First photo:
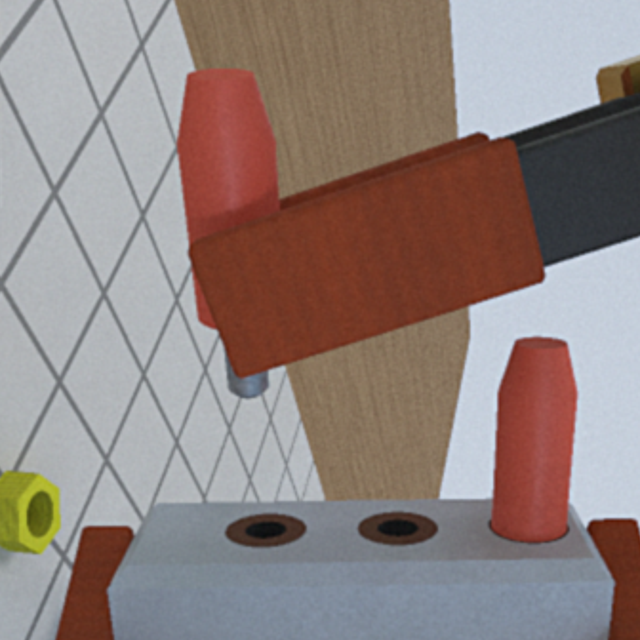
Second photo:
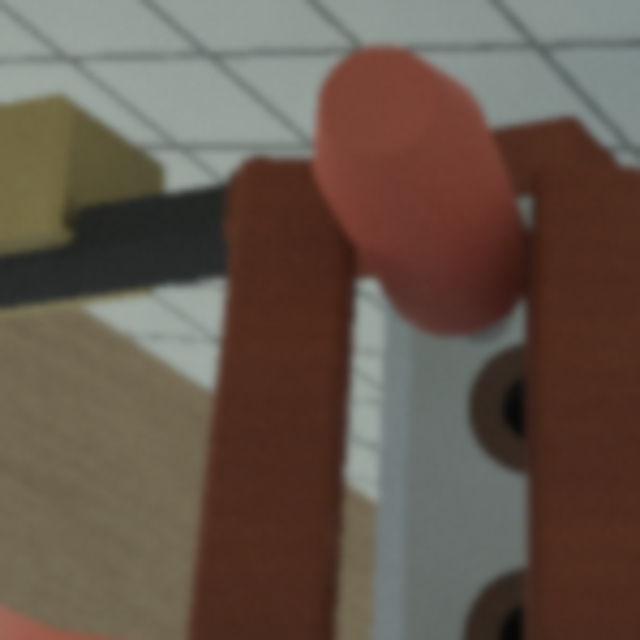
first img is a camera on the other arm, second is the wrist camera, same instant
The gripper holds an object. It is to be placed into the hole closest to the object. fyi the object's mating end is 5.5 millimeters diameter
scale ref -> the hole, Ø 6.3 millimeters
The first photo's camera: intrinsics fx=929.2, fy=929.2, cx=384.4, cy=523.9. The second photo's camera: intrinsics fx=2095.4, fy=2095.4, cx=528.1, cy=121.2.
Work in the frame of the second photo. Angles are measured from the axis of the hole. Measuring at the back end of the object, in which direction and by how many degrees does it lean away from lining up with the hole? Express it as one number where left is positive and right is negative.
+10.7°
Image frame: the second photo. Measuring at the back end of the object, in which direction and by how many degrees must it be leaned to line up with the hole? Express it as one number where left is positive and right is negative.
-10.7°
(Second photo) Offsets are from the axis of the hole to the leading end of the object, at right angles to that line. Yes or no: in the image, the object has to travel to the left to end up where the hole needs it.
No
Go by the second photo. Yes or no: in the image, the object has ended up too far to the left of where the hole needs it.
Yes
